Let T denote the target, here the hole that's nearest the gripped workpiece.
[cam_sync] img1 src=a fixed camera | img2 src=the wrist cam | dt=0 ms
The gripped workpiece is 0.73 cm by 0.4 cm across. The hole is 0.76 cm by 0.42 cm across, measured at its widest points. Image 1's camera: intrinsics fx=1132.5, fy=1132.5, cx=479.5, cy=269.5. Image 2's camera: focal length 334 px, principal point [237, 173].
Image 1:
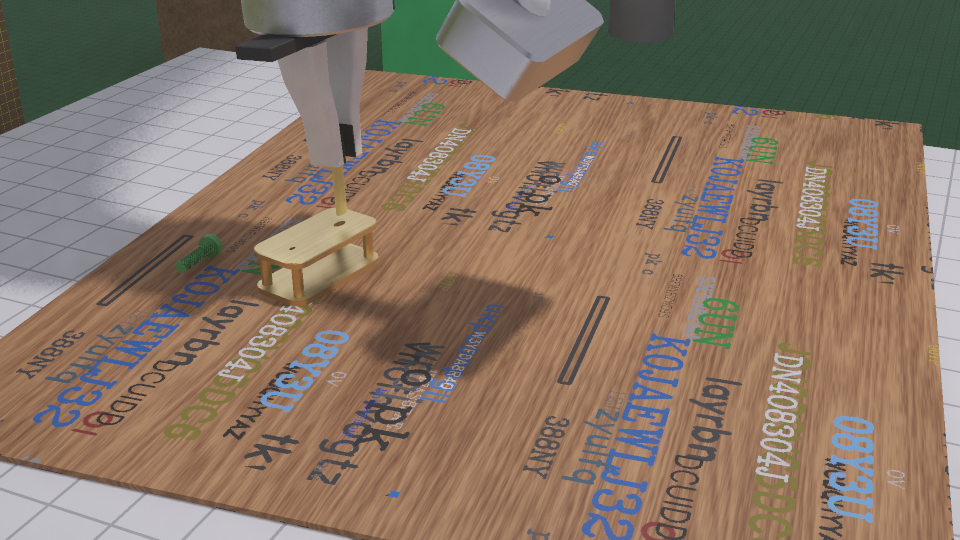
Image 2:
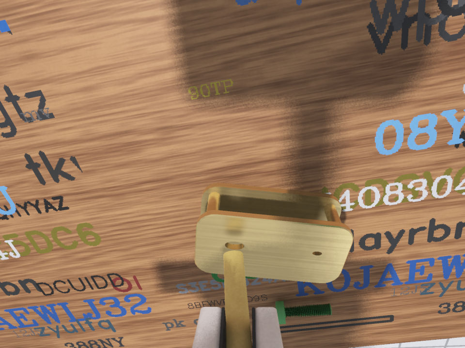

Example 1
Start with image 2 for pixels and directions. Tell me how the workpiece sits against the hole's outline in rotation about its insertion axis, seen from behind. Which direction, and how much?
Counterclockwise, 8 degrees

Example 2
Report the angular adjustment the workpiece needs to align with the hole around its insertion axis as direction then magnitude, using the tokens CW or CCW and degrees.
CW 8

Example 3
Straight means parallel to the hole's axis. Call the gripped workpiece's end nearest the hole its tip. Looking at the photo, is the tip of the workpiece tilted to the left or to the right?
To the left.

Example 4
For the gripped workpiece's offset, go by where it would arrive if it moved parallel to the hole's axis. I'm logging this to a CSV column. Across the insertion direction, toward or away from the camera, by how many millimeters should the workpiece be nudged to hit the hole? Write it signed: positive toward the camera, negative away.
-1.5

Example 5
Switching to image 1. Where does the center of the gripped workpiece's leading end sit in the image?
[341, 212]

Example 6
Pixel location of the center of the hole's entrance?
[339, 223]

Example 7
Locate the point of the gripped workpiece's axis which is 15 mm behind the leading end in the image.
[338, 184]

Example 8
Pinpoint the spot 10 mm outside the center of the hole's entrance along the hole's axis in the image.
[338, 204]

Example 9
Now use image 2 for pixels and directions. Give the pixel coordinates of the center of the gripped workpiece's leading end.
[233, 254]

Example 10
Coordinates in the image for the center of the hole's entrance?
[234, 245]

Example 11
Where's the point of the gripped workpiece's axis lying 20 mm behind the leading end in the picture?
[236, 298]

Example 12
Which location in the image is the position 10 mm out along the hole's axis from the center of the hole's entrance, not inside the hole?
[233, 264]

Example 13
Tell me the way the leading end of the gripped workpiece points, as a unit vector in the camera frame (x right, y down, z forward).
[-0.06, -0.50, 0.86]

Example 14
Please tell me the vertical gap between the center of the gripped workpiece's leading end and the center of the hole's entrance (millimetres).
6.2

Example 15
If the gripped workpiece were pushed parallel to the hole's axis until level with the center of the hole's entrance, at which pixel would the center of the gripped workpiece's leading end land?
[233, 242]

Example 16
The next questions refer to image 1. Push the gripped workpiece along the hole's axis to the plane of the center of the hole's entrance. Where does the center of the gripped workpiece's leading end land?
[342, 224]

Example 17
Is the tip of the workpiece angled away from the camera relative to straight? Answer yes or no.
yes

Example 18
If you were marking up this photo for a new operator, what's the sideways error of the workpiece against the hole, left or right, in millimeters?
Right, 1.4 mm

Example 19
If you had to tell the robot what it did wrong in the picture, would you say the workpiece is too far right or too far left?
I'd say it's too far right.
